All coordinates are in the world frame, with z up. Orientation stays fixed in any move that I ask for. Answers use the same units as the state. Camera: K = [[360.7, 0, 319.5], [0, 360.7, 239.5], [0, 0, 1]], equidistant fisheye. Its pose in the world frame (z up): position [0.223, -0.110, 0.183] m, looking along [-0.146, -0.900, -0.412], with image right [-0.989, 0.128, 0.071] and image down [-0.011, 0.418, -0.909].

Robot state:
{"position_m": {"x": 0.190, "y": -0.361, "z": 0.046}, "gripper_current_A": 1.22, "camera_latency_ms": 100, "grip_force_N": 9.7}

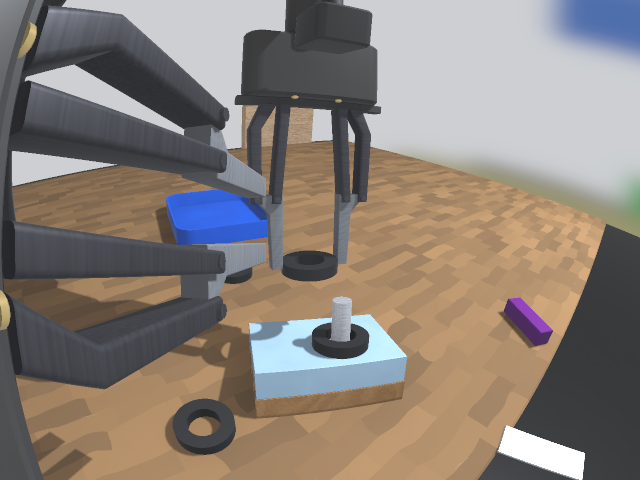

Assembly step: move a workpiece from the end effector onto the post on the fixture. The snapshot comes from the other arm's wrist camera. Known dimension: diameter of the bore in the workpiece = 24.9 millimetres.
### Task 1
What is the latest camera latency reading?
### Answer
100 ms
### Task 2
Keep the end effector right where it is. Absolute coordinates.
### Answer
{"x": 0.190, "y": -0.361, "z": 0.046}
